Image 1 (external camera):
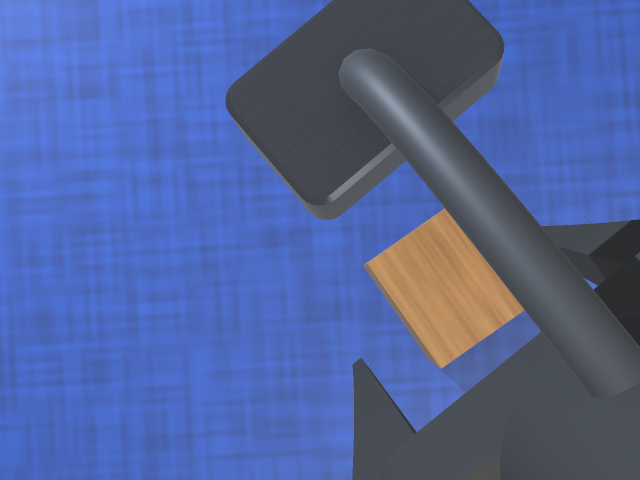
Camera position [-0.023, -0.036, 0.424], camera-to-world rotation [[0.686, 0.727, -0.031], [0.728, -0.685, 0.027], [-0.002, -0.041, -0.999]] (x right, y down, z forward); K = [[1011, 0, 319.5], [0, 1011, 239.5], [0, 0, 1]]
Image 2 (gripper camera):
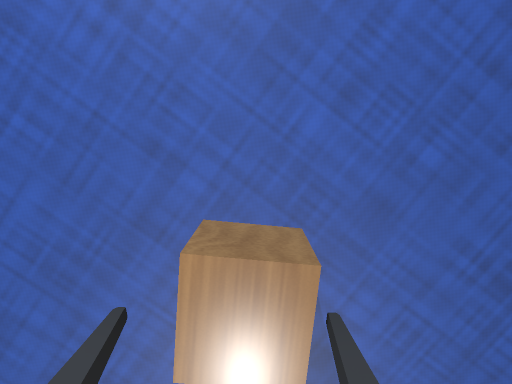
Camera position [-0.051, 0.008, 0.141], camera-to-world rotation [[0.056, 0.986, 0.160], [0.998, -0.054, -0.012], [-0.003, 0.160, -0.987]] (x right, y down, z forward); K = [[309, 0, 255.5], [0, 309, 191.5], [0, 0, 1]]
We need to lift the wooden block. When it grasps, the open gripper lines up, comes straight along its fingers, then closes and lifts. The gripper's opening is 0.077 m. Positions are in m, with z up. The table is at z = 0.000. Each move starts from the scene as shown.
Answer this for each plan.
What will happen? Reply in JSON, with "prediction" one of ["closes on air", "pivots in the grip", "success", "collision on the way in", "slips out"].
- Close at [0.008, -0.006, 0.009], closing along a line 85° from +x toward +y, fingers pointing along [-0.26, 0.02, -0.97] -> {"prediction": "success"}
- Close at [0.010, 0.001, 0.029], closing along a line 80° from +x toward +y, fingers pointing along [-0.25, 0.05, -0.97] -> {"prediction": "success"}
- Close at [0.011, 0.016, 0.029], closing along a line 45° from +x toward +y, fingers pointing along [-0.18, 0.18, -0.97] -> {"prediction": "collision on the way in"}
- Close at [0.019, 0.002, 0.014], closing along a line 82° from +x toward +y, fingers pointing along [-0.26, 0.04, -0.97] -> {"prediction": "success"}
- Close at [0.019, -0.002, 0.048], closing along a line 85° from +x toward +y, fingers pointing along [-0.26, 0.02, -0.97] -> {"prediction": "closes on air"}
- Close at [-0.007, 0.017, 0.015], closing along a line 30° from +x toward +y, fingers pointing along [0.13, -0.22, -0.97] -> {"prediction": "slips out"}
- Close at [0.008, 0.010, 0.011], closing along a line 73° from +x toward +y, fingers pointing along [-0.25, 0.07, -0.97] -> {"prediction": "success"}
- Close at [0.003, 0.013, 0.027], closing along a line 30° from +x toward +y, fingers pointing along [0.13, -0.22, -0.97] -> {"prediction": "slips out"}
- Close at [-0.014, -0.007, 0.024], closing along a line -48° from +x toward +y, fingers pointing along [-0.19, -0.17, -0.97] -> {"prediction": "slips out"}
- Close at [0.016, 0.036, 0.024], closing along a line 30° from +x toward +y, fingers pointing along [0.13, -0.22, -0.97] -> {"prediction": "slips out"}
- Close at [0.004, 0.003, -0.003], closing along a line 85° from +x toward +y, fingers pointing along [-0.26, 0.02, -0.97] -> {"prediction": "collision on the way in"}
